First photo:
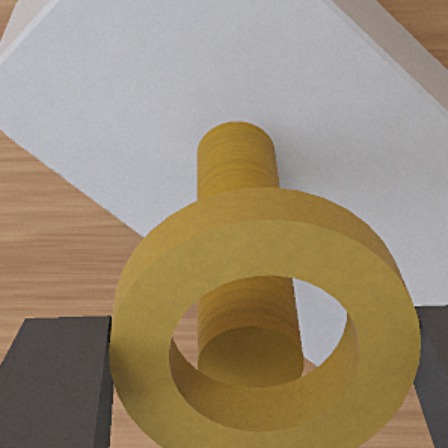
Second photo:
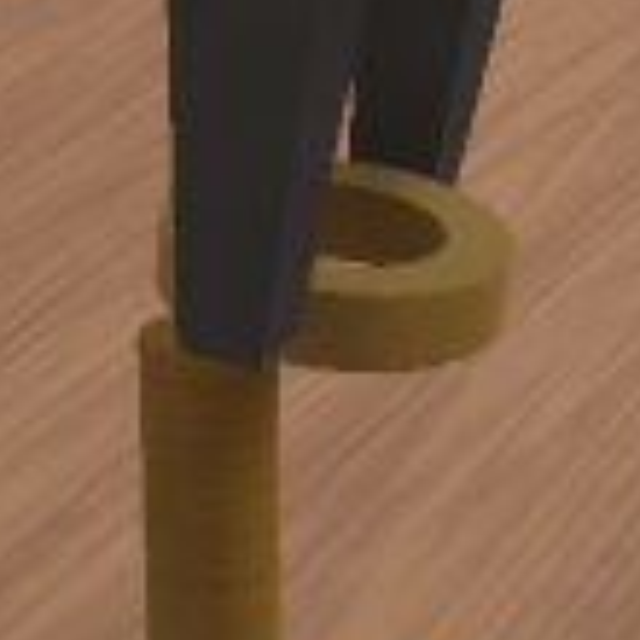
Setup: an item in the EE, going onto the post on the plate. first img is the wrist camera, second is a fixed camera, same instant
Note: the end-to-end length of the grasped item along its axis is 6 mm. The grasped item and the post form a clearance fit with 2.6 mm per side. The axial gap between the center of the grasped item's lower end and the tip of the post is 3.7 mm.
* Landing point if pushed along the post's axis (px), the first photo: [255, 288]
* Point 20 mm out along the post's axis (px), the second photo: [201, 59]
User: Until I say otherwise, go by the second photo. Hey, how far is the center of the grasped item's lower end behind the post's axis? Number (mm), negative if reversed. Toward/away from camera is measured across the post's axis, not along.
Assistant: -4
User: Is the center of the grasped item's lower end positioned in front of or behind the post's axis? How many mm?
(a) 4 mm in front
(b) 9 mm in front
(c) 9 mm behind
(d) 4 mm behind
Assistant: a
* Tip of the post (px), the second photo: [207, 332]
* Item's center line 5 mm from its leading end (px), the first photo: [263, 350]
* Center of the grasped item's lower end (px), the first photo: [257, 316]
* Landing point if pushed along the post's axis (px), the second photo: [329, 350]
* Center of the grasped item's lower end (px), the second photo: [329, 300]
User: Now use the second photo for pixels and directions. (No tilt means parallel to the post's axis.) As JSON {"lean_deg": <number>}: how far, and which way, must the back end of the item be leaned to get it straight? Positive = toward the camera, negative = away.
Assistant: {"lean_deg": -4}
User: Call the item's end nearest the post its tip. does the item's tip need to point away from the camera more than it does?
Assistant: no
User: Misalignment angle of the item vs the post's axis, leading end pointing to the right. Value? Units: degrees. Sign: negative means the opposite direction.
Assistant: -7
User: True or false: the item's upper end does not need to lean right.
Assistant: true
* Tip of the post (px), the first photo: [250, 365]
